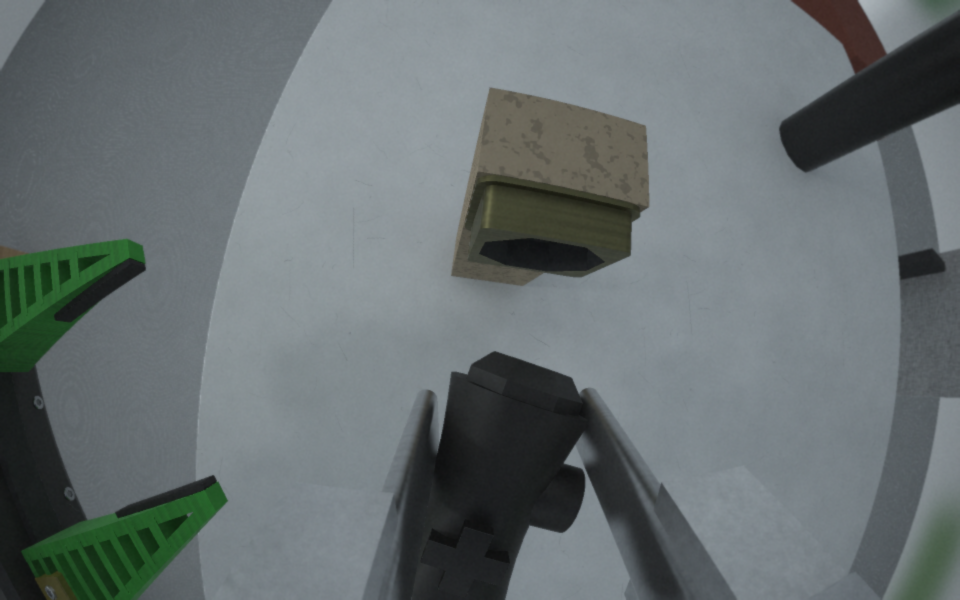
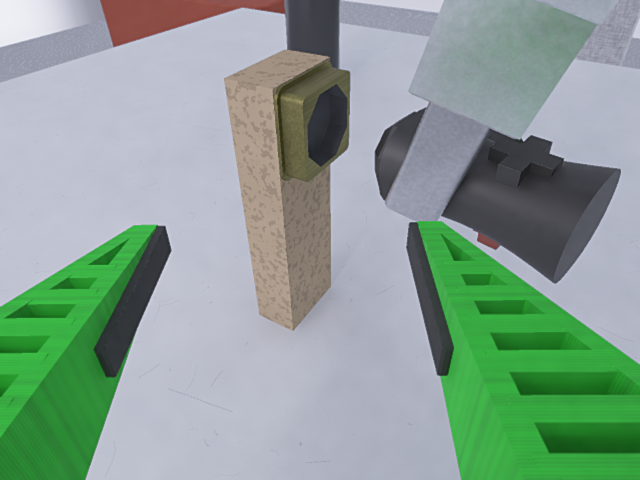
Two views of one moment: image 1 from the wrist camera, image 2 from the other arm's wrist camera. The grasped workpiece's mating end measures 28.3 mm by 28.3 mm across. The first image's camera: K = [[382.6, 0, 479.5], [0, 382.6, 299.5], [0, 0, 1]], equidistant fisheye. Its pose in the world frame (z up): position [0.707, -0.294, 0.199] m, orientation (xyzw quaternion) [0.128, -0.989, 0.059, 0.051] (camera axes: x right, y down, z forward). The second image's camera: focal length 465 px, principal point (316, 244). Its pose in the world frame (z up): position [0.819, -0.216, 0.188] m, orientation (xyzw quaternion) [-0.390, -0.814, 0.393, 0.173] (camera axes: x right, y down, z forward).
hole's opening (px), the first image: (540, 257)
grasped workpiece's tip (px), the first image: (531, 364)
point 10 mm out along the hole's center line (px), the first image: (536, 297)
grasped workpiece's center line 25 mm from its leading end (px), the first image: (497, 456)
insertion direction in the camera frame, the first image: [0.12, -0.99, 0.12]
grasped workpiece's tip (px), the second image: (391, 148)
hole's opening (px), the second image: (328, 126)
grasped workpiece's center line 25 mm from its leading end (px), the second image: (450, 172)
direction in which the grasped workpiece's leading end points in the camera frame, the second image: [-0.71, -0.44, 0.56]
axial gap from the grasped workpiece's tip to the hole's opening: 26.3 mm
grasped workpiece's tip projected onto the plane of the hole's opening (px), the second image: (330, 133)
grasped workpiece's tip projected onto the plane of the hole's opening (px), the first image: (542, 261)
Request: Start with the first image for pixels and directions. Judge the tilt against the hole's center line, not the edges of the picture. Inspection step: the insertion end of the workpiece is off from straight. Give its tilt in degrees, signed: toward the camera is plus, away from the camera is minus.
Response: -3°
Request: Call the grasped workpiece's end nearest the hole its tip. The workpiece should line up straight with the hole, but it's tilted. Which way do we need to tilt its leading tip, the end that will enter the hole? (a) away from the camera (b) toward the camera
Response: b
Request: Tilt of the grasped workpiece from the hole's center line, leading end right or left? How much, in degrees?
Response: 13 deg right
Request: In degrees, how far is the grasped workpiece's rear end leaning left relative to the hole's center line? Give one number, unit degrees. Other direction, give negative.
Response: +13
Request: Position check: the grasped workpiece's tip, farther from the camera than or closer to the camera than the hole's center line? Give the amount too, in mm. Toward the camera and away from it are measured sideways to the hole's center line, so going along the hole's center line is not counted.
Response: 3.7 mm farther
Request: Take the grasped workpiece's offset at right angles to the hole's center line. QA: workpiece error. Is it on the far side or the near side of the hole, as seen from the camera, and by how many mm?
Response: Far side, 3.7 mm
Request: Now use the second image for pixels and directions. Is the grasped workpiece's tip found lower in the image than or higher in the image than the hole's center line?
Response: lower
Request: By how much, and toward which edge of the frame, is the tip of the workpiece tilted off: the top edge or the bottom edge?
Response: 7° toward the top edge
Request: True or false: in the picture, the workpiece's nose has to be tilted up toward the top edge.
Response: False
